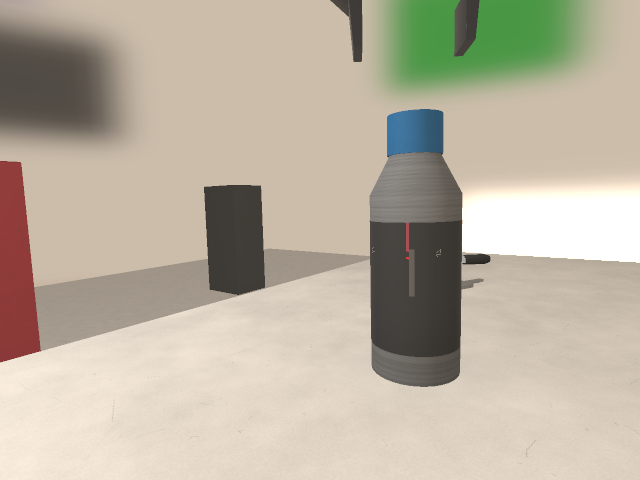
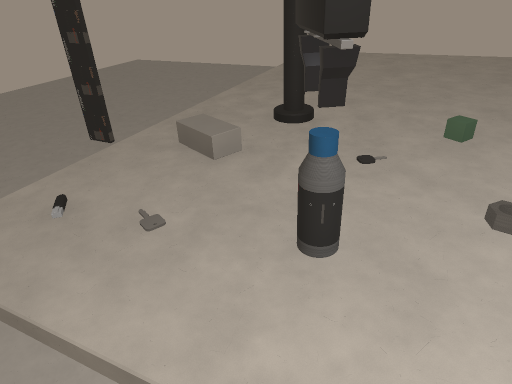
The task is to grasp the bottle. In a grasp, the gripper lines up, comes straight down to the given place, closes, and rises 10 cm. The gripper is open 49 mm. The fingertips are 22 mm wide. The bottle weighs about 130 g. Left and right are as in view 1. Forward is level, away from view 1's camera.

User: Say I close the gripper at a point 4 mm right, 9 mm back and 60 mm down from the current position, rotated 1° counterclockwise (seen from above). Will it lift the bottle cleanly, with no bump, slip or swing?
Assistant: Yes.
